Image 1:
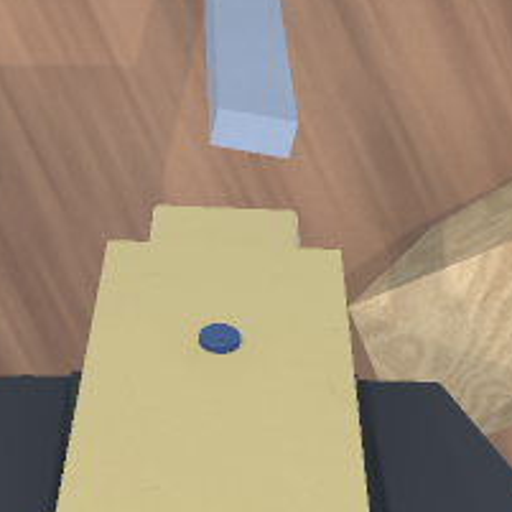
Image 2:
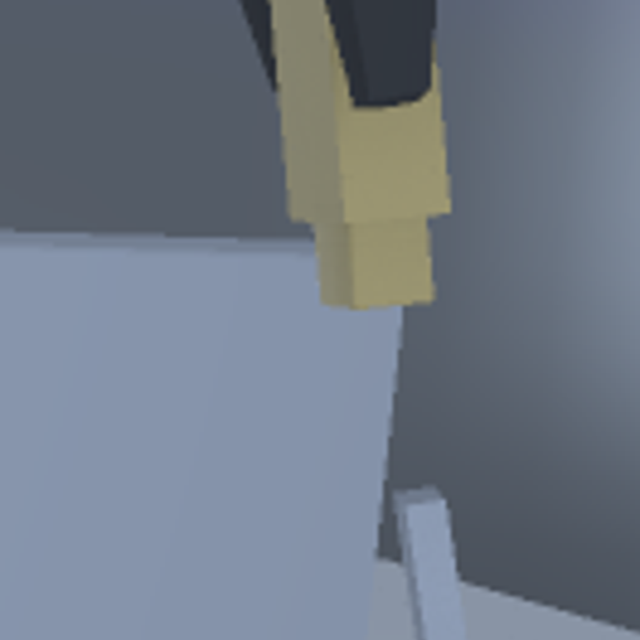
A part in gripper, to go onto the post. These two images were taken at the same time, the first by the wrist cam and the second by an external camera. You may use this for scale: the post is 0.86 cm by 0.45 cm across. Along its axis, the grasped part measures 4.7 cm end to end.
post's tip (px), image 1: x=253, y=133
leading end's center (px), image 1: x=224, y=250
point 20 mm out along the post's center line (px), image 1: x=263, y=241
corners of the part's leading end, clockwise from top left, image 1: x=153, y=203, x=297, y=209, x=293, y=295, x=153, y=289
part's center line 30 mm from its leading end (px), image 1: x=216, y=457
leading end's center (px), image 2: x=377, y=304
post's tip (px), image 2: x=419, y=496
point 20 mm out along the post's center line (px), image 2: x=391, y=316
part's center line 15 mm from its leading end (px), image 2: x=364, y=168
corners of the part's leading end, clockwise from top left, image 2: x=319, y=306, x=397, y=297, x=436, y=301, x=356, y=310
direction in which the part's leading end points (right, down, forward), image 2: [0.09, 1.00, -0.04]
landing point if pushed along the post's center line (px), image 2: x=405, y=492
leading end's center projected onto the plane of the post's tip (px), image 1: x=218, y=135
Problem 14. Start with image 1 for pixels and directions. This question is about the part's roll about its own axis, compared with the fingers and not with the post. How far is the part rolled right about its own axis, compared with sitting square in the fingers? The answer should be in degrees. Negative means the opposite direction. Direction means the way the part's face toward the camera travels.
0
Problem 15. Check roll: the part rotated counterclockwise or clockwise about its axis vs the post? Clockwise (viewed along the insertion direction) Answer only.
counterclockwise
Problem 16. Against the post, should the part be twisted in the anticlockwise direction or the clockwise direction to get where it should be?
clockwise
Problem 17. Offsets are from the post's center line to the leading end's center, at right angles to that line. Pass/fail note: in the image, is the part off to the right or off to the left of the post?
Off to the left
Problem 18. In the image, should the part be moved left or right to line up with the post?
Right
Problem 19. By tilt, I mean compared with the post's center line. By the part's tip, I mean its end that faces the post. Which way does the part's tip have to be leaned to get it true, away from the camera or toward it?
Toward
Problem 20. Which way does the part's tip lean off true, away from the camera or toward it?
Away
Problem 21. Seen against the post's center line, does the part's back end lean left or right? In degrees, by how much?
left, 2 degrees
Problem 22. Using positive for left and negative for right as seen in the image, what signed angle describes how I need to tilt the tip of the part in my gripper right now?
2°
